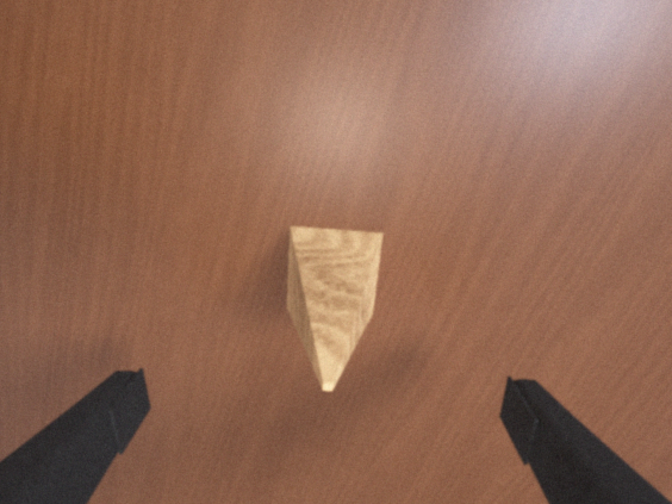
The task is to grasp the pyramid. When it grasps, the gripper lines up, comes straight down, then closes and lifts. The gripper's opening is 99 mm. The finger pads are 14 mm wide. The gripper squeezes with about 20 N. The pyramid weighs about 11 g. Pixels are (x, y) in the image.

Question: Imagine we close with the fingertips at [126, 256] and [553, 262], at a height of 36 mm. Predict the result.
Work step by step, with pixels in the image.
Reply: Way in: clear.
Between the pads: nothing. They close 6 mm to the side of it.
Answer: The fingers miss it, and close on air.
